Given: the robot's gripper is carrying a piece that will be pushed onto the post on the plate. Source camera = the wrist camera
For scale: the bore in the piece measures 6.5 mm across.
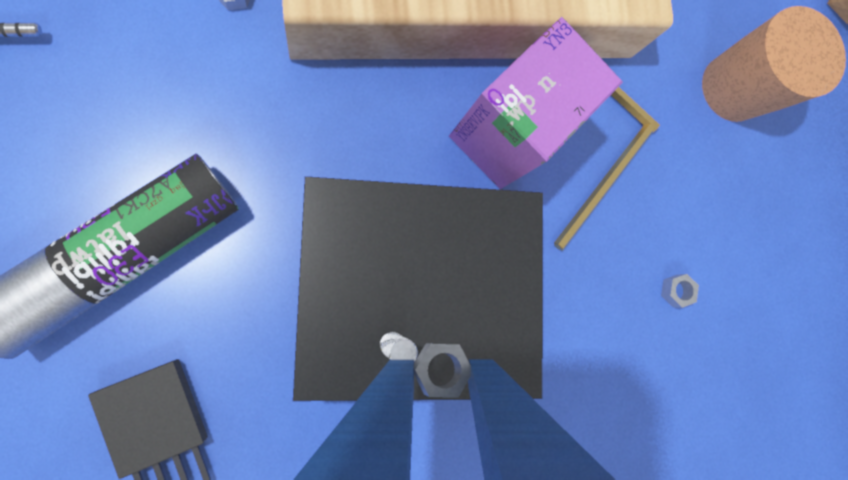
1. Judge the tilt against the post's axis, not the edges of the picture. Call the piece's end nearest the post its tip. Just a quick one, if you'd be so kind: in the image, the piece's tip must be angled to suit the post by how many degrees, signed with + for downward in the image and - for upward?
-4.8°
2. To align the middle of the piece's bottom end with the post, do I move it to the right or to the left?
Left
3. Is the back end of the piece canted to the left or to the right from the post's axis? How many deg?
Right, 0.3°
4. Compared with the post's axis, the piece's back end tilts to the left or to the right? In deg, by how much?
Right, 0.3°
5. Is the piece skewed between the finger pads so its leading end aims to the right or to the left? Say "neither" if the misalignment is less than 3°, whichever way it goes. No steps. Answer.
Left
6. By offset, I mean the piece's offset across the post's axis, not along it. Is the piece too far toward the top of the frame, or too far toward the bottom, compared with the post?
Too far toward the bottom
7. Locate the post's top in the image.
[404, 353]
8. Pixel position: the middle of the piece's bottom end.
[438, 368]
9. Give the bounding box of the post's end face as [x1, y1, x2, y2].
[390, 339, 417, 367]
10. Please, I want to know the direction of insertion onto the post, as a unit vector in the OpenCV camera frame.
[-0.19, 0.10, 0.98]
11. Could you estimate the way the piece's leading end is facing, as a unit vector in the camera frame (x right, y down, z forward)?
[-0.19, 0.18, 0.96]
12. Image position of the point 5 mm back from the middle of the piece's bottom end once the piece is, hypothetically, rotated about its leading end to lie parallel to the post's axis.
[444, 372]
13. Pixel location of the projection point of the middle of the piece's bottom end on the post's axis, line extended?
[410, 358]
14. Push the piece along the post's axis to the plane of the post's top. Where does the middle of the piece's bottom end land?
[430, 363]
